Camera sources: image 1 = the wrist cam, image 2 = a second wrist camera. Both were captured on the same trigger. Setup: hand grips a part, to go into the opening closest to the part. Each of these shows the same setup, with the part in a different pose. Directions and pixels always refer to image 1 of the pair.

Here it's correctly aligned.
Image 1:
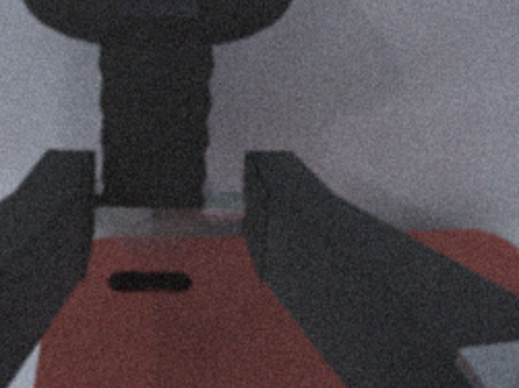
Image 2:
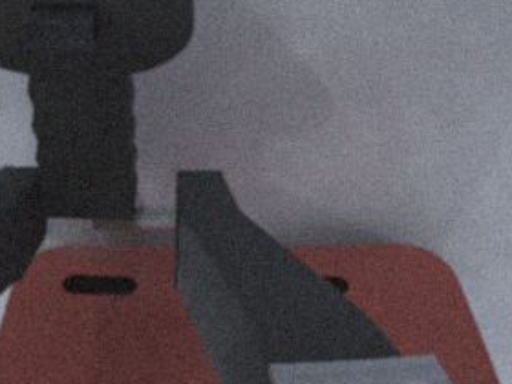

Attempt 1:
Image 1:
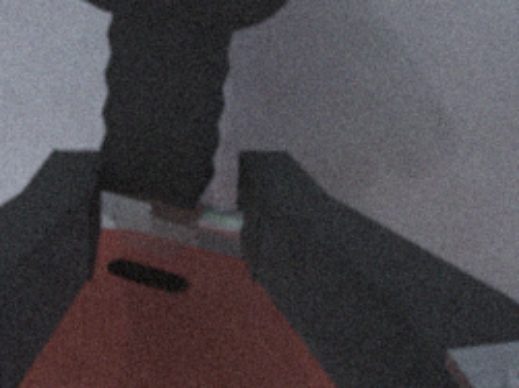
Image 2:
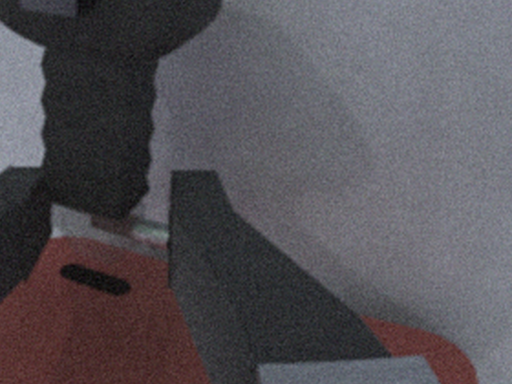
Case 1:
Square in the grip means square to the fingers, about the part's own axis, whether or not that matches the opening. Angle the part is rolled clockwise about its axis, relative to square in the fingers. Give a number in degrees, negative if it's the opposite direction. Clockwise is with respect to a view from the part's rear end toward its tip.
21.0

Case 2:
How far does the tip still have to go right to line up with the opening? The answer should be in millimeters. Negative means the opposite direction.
0.1
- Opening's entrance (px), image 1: (147, 275)

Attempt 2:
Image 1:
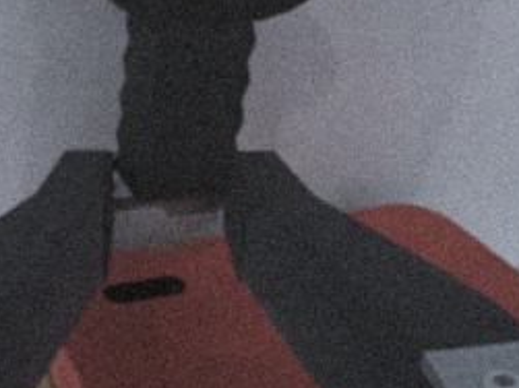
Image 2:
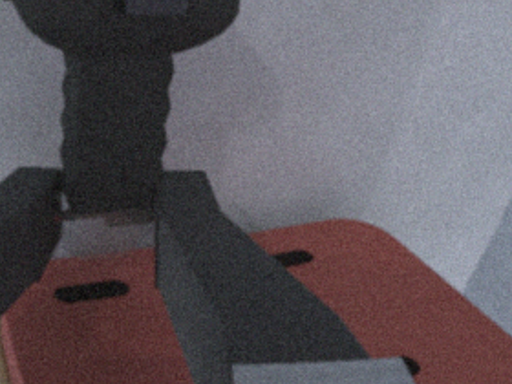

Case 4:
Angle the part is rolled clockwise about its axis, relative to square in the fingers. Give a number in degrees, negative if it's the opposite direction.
-21.7

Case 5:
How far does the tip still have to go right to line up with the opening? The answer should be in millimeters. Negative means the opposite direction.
-2.1
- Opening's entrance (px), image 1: (145, 289)

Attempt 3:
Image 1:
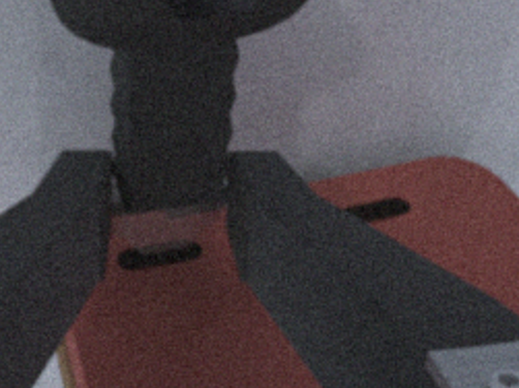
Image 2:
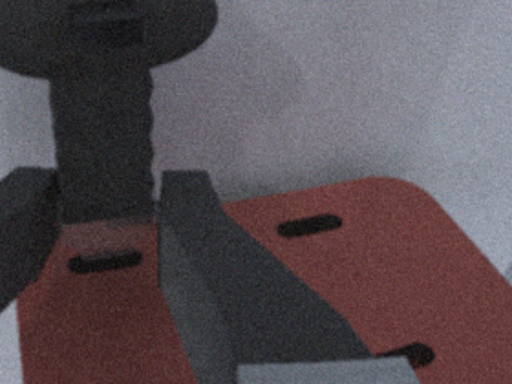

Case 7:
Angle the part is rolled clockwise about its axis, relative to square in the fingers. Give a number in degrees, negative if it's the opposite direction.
-15.2

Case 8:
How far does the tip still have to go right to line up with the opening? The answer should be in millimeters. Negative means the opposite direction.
-0.9
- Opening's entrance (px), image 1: (159, 254)

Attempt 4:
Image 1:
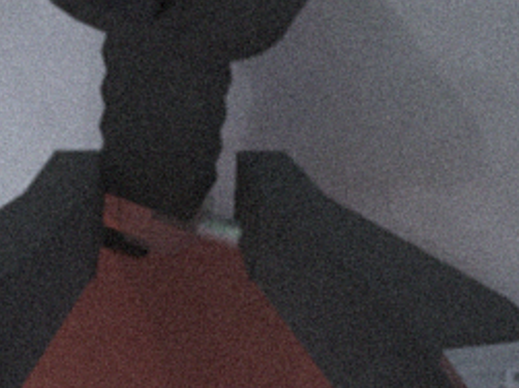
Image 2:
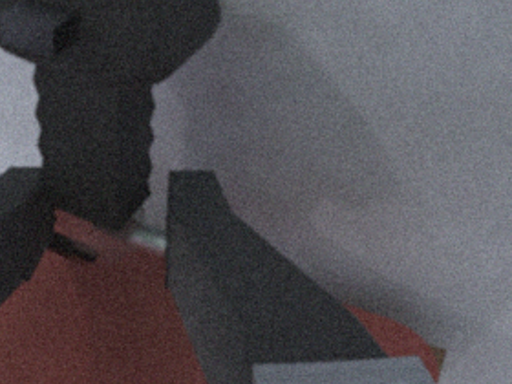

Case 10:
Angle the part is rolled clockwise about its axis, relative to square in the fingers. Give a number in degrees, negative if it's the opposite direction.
25.7

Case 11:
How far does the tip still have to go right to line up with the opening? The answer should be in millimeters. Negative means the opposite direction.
-8.6
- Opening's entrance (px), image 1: (111, 239)

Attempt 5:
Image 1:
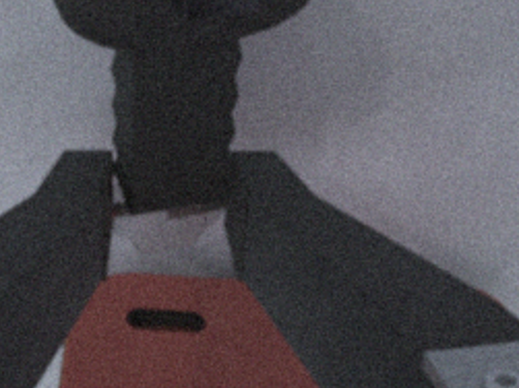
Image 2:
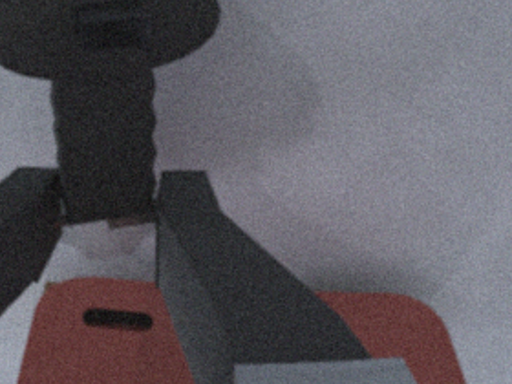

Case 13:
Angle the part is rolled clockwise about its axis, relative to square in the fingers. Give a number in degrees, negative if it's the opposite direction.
-16.3

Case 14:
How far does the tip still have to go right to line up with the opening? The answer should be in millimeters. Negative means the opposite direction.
2.9
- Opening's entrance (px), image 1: (166, 320)
